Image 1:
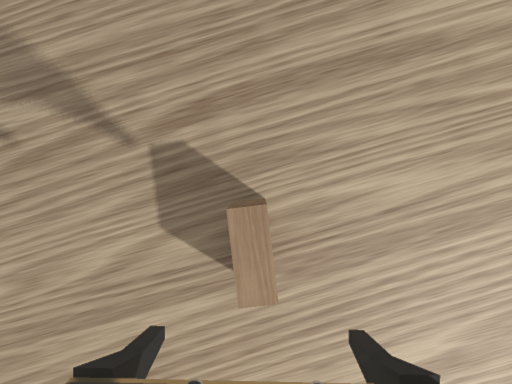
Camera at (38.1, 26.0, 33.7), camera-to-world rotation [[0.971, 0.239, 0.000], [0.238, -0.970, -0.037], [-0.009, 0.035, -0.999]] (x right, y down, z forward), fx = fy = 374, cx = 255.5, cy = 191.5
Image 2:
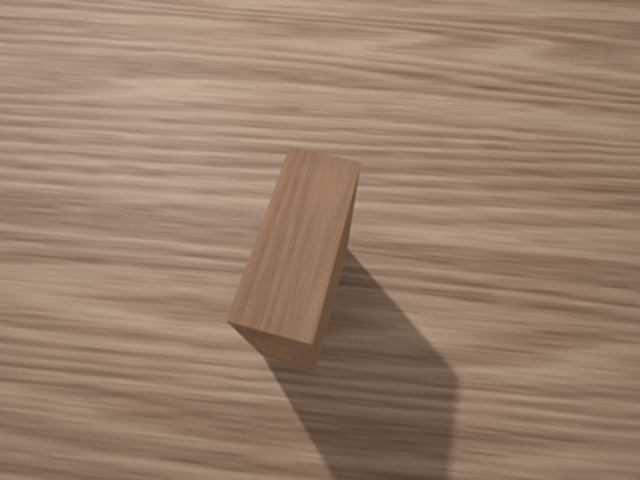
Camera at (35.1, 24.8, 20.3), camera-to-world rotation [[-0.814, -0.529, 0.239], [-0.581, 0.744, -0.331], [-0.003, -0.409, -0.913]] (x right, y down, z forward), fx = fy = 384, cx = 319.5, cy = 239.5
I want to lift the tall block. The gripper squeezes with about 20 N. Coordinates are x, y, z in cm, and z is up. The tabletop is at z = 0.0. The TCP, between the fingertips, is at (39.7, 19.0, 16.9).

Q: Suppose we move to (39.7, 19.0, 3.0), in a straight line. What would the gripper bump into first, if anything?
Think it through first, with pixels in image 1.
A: Path of the gripper's tip: (256, 333) to (257, 264)
Height above the table: 16.9 cm to 3.0 cm
Nothing is in the way.
Answer: Nothing
